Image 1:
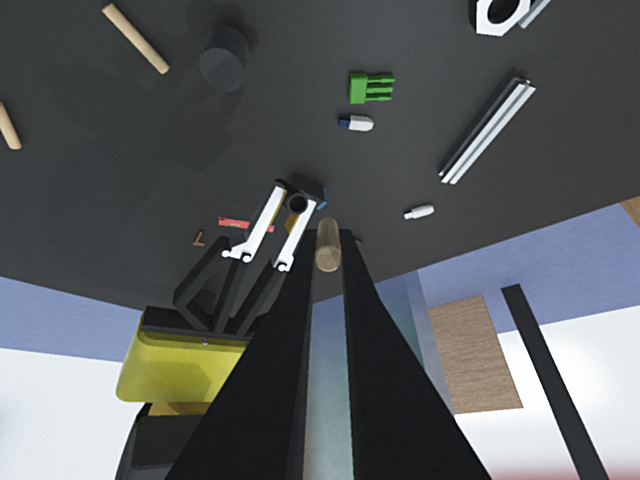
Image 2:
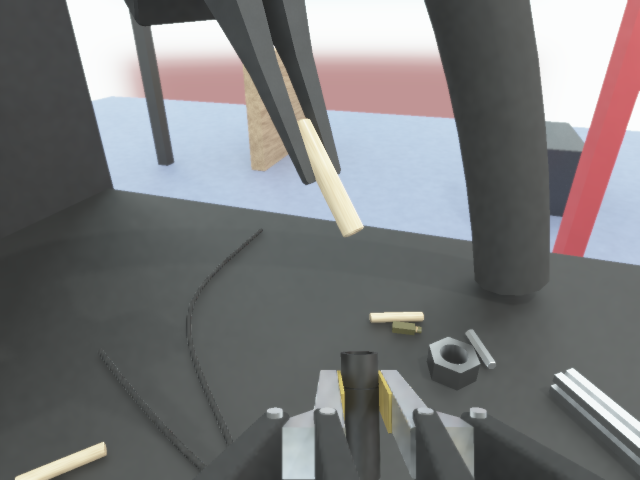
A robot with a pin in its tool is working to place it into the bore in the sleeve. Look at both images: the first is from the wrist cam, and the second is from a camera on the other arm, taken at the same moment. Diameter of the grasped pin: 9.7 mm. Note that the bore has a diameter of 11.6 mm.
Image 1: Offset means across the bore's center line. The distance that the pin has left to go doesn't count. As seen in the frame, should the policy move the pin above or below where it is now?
Below

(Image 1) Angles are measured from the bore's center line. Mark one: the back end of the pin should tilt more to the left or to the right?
right

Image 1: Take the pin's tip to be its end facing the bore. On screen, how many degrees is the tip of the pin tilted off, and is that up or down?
9.7°, down
